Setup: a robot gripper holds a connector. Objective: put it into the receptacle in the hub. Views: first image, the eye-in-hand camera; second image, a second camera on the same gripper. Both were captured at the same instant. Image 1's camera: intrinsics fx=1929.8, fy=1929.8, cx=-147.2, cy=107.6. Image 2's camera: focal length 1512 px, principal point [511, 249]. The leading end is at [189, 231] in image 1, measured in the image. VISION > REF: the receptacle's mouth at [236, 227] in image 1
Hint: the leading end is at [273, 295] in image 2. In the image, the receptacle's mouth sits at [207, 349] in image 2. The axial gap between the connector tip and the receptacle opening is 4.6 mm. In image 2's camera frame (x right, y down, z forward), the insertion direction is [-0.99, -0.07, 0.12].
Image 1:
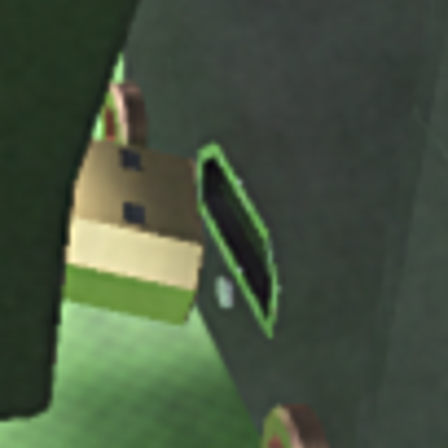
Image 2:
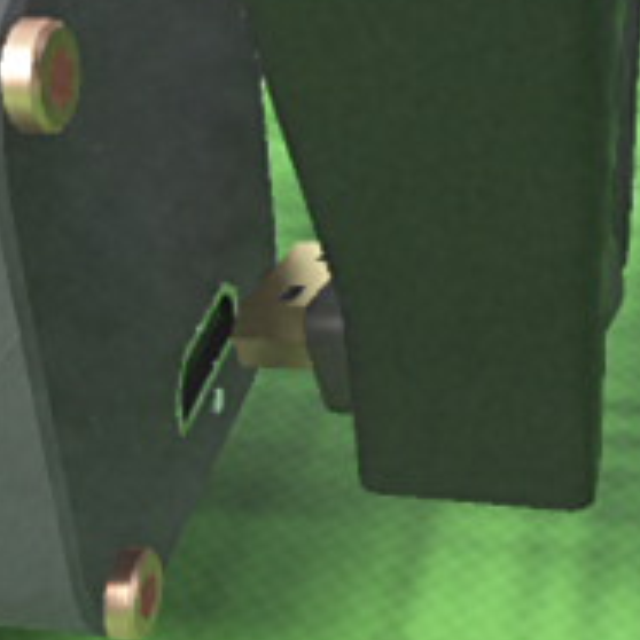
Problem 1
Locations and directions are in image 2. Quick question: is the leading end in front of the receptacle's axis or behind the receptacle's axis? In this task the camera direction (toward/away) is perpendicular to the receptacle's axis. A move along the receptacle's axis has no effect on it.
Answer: Behind
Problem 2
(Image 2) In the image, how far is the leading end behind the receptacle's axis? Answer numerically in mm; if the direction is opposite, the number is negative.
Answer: 1.6
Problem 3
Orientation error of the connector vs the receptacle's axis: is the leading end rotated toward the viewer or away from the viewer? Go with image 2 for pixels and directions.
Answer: Away
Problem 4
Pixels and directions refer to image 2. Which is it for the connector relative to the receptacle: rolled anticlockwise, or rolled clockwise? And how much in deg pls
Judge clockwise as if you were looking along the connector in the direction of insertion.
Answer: 0°
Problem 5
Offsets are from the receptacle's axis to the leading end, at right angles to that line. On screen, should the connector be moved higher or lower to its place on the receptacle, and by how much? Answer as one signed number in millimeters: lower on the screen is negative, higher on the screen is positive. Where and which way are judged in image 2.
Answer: -4.8 mm
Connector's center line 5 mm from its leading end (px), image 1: [111, 213]
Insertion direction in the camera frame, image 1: [0.99, -0.08, 0.13]
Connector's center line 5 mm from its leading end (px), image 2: [325, 297]
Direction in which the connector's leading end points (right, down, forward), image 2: [-0.91, -0.02, 0.41]
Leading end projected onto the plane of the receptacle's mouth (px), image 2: [219, 291]
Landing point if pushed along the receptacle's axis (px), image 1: [262, 224]
